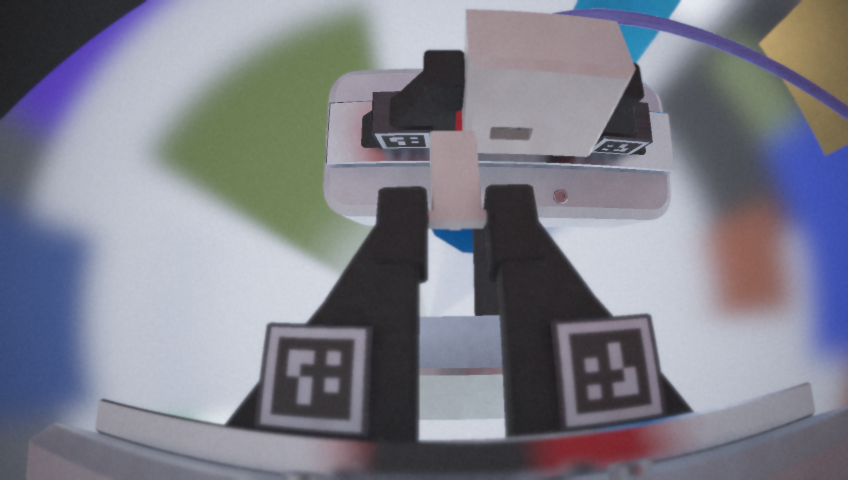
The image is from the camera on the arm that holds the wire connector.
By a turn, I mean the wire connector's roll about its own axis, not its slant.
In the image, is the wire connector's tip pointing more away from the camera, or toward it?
Away
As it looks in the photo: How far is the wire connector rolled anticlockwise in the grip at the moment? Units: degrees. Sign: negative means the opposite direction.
-4.2
